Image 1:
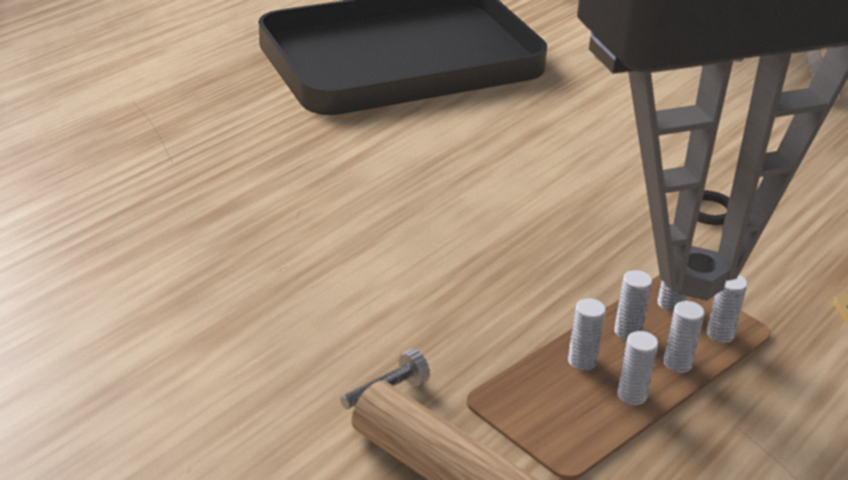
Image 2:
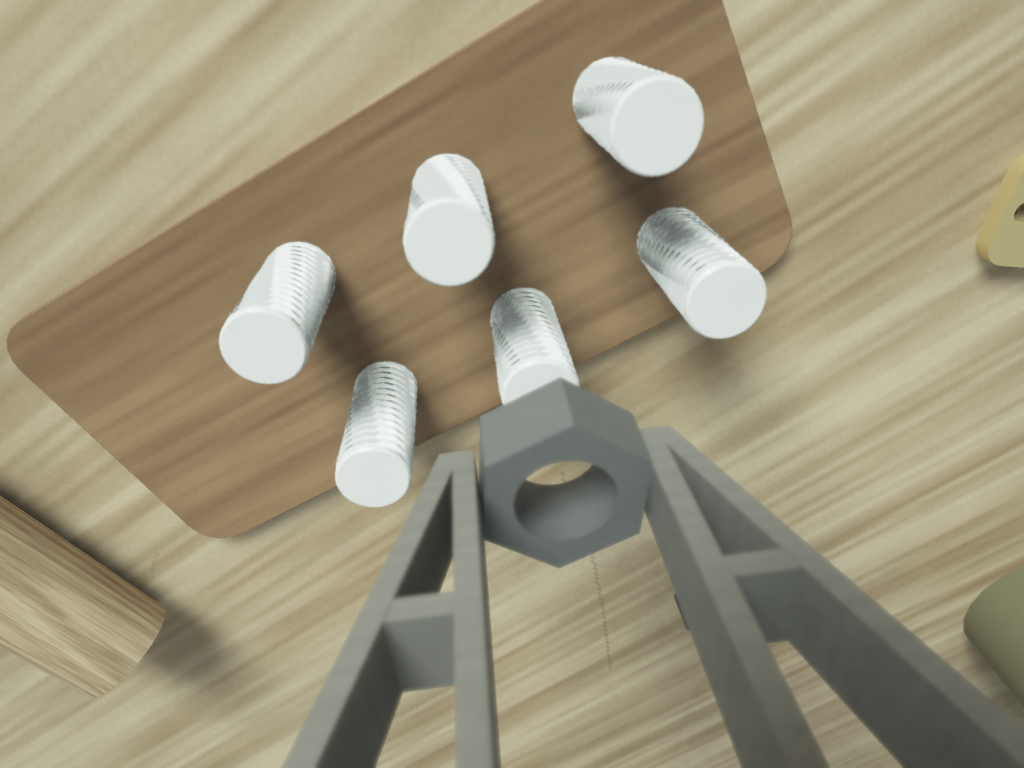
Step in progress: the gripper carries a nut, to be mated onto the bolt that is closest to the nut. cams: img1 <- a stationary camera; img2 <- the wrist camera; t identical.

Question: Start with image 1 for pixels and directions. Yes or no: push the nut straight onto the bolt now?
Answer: Yes. It's lined up and straight, so guide it straight on.

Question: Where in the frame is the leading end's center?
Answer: [695, 283]

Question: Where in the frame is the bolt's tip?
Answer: [689, 309]

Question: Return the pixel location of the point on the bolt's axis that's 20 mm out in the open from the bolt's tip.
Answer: [698, 269]

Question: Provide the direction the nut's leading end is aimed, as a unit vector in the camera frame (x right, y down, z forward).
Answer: [-0.06, 0.79, 0.62]

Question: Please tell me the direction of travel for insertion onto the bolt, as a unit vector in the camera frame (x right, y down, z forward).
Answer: [-0.04, 0.81, 0.58]

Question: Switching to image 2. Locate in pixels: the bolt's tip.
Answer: [541, 395]

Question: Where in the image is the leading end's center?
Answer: [553, 448]

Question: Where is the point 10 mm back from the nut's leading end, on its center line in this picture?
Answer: [565, 501]

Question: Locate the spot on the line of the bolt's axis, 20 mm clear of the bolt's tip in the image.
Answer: [561, 480]

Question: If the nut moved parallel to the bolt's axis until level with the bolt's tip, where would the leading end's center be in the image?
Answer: [541, 395]

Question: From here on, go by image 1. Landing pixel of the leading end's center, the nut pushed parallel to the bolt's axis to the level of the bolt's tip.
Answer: [689, 309]

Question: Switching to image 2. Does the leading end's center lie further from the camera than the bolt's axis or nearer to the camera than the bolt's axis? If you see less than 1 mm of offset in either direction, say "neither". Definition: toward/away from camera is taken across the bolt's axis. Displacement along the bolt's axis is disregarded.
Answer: neither
